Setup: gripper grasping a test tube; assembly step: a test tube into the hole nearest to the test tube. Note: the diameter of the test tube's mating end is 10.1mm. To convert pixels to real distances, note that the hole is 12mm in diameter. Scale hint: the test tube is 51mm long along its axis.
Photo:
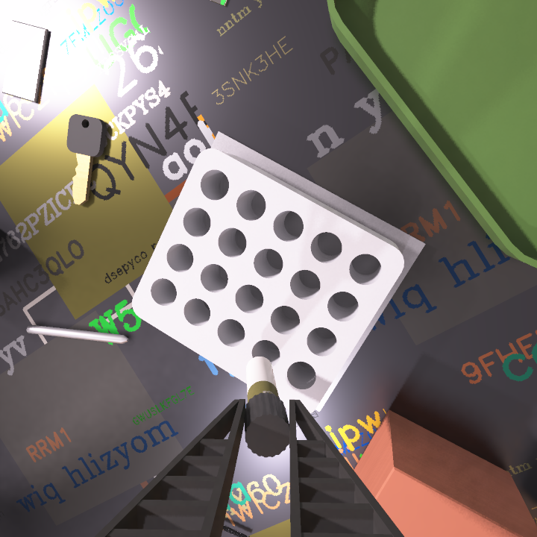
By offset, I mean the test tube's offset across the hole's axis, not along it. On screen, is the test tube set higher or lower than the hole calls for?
lower

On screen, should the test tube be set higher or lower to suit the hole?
higher

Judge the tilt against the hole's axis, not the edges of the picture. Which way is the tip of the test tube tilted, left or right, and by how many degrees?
Left, 17 degrees
